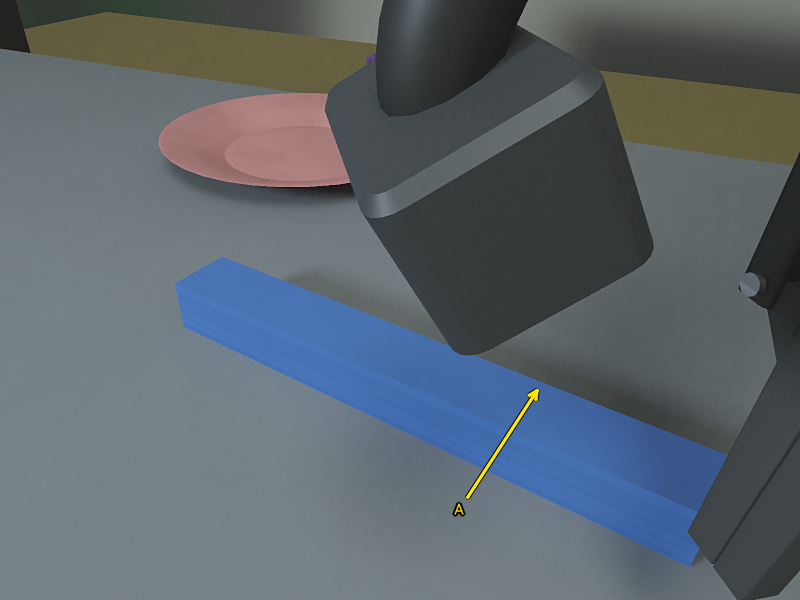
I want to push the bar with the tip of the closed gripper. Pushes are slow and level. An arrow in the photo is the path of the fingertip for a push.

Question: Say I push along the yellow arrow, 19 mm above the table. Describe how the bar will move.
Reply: It slides, and turns counterclockwise by about 20° (seen from above).
